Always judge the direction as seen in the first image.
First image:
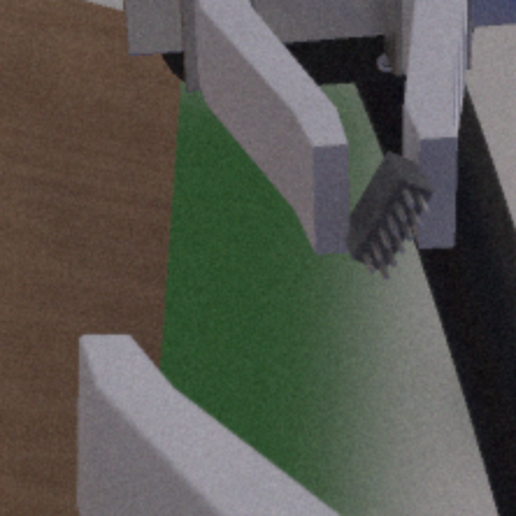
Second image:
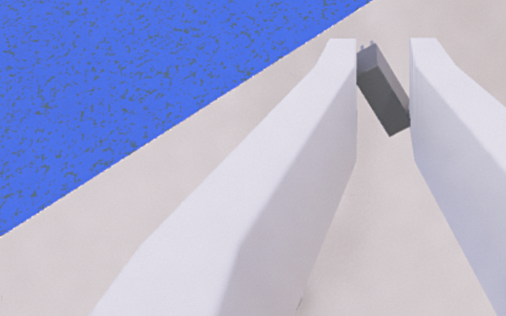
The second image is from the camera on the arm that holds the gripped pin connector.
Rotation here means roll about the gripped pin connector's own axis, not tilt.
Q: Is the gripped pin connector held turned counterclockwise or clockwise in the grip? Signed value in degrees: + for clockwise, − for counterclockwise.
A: 29
